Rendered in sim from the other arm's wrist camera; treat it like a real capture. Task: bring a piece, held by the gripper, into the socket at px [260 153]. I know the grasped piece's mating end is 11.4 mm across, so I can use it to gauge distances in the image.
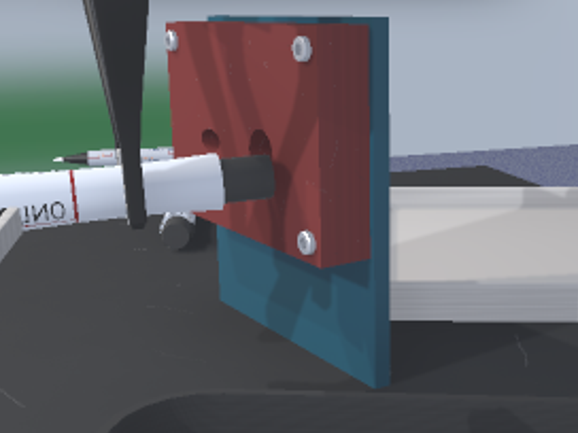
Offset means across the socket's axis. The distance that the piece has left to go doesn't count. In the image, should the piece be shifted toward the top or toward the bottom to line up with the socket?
Toward the top
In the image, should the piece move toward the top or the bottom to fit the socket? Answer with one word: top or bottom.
top
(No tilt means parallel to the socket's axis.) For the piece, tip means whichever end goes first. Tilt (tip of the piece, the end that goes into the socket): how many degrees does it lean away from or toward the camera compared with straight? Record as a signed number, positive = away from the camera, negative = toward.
-17°
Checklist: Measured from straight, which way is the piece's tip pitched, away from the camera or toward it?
The tip is pitched 17° toward the camera.
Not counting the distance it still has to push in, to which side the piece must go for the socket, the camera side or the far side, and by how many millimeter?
To the far side, 9 mm.
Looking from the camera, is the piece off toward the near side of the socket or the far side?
Near side
